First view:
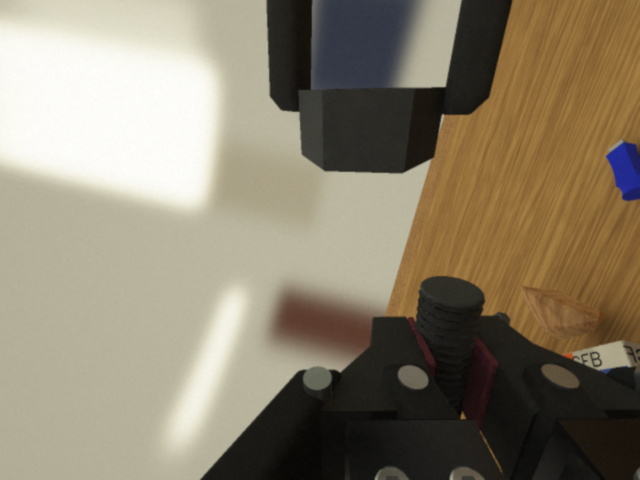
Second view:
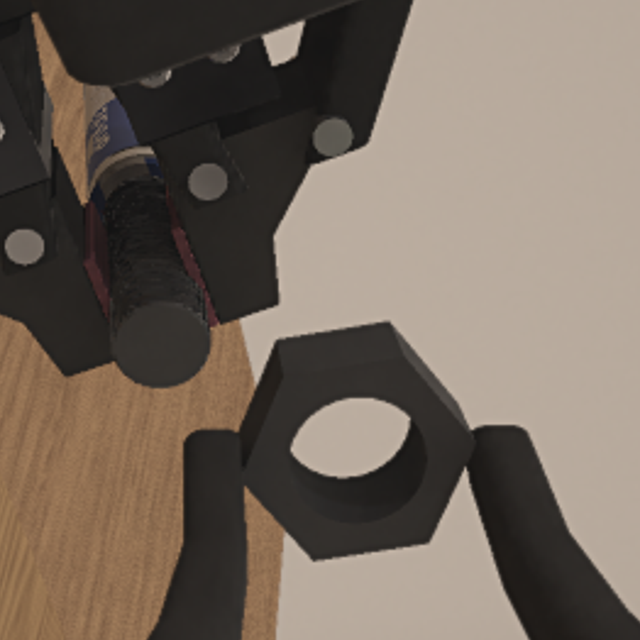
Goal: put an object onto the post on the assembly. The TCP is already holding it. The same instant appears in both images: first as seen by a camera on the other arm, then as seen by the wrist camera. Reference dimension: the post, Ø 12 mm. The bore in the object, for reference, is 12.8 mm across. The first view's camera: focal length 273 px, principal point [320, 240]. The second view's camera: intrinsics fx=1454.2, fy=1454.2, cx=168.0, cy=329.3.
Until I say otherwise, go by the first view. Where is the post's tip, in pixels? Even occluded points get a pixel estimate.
[451, 288]

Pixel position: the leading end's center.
[365, 157]

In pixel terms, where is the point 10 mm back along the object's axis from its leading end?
[369, 90]

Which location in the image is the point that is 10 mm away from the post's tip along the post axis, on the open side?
[458, 240]

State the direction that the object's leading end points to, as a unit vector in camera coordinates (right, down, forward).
[0.02, 0.87, 0.49]

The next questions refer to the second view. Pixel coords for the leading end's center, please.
[345, 418]

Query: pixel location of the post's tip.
[161, 347]

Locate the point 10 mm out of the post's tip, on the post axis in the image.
[167, 392]

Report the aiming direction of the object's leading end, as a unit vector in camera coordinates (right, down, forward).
[0.00, -0.33, 0.94]

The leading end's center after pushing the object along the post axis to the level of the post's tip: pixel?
[308, 301]

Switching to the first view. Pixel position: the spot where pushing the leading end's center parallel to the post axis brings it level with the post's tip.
[361, 288]

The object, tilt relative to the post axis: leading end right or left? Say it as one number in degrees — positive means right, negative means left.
-3

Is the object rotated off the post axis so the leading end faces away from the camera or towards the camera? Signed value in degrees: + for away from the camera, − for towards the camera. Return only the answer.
9

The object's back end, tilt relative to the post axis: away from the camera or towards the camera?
towards
